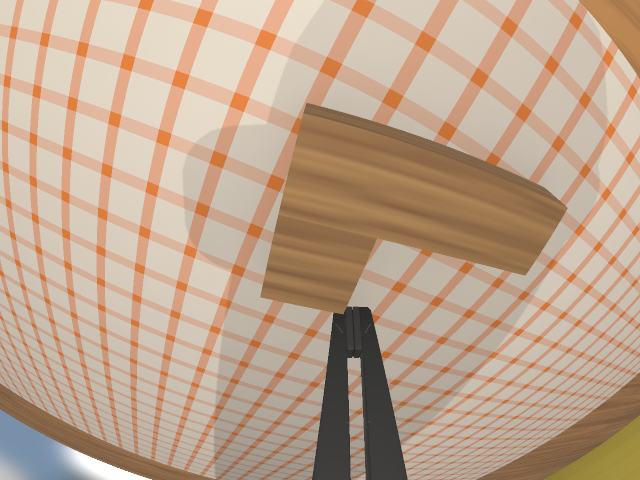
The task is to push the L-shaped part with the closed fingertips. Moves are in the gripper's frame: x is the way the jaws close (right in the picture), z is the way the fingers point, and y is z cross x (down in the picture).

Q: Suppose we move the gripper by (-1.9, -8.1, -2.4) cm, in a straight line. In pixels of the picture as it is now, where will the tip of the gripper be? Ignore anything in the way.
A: (256, 101)

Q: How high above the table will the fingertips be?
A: 4.1 cm

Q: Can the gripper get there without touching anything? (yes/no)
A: no

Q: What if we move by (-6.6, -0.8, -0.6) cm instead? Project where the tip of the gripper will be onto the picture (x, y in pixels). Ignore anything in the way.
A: (164, 305)

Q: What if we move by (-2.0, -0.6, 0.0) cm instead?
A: (292, 301)
